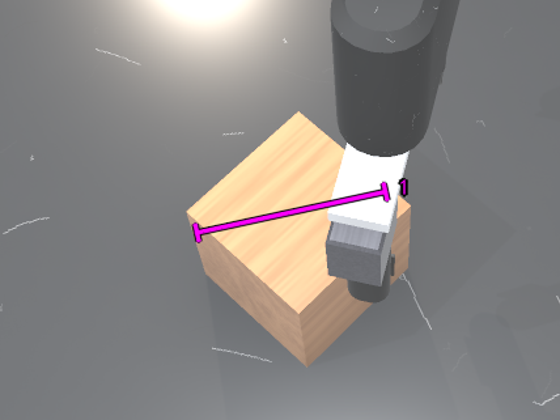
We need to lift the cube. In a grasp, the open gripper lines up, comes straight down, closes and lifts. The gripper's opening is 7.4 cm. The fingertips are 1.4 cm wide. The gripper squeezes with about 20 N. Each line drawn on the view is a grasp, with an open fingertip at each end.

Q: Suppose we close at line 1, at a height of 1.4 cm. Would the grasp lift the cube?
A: No
